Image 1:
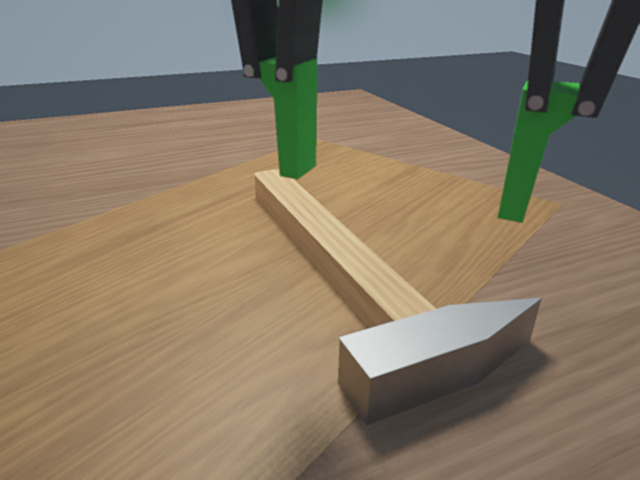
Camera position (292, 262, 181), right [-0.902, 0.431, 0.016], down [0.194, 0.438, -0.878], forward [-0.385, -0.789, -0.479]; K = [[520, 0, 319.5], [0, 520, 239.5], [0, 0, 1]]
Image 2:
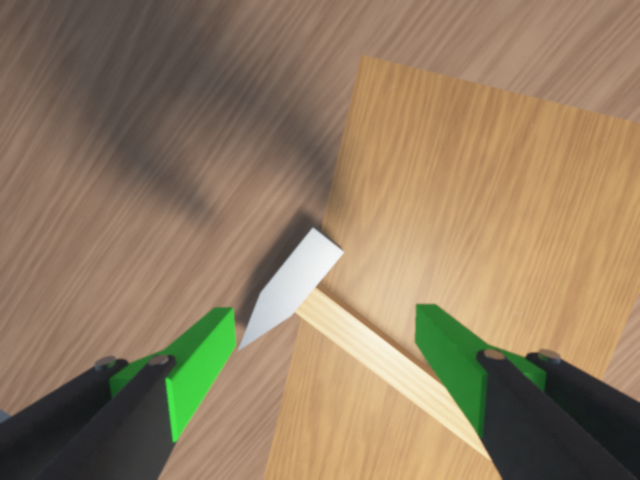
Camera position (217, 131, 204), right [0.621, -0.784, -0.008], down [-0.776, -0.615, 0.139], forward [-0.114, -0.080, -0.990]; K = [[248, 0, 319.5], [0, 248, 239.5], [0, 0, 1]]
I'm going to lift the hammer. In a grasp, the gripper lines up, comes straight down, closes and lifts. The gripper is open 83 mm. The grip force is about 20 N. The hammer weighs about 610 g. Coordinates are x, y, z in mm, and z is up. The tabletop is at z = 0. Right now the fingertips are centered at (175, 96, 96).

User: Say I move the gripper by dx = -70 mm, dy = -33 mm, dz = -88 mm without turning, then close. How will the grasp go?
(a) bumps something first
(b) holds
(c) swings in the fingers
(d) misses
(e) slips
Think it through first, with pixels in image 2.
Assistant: Open fingertips: (254, 359) and (351, 358)
Their height above the table: 8 mm
Way in: a finger hits the hammer at (364, 356).
Answer: a
